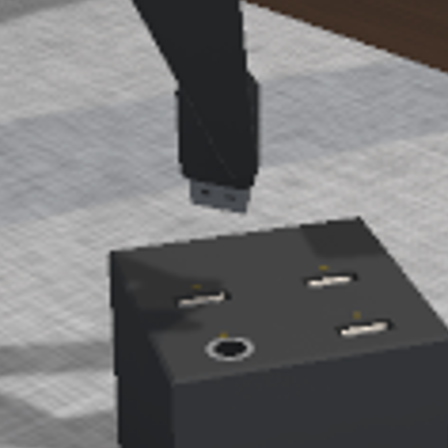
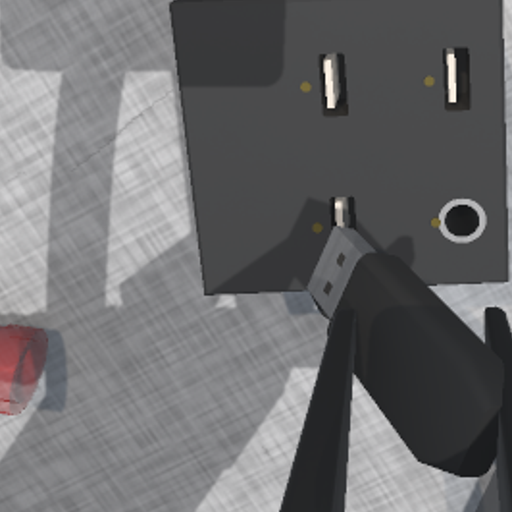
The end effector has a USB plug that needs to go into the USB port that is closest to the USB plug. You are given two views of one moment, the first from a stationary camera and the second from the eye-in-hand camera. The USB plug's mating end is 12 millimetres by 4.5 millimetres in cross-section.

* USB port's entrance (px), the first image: (201, 298)
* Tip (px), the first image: (220, 201)
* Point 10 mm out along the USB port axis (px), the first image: (200, 256)
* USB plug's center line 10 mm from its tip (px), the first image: (220, 174)
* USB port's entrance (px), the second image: (344, 226)
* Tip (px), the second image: (330, 258)
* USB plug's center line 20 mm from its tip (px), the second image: (387, 325)
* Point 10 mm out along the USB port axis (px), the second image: (339, 249)
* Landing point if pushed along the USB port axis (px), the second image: (342, 203)
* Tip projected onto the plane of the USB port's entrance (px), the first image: (223, 295)
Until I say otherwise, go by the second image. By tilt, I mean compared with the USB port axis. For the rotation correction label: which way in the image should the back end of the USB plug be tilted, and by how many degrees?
Left, 31.9°
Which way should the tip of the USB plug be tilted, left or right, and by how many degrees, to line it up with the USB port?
Right, 31.9 degrees
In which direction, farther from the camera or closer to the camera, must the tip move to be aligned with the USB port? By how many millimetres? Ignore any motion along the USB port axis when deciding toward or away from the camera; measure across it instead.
4.7 mm farther
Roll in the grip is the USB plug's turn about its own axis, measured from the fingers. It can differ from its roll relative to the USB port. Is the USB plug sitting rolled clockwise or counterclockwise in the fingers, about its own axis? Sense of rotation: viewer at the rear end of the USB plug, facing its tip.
Clockwise
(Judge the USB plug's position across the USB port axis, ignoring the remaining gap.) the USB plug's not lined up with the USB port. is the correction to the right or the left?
to the right
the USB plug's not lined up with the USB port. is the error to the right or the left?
to the left
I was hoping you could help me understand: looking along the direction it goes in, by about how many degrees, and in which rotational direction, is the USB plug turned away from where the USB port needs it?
29.5° clockwise
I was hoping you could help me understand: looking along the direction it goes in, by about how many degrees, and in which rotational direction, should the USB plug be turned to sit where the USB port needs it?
29.5° counterclockwise
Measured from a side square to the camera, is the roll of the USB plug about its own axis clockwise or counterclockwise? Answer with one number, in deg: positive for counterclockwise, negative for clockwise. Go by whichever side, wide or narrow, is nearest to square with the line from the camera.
30.7
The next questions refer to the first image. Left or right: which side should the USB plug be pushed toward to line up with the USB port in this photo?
left
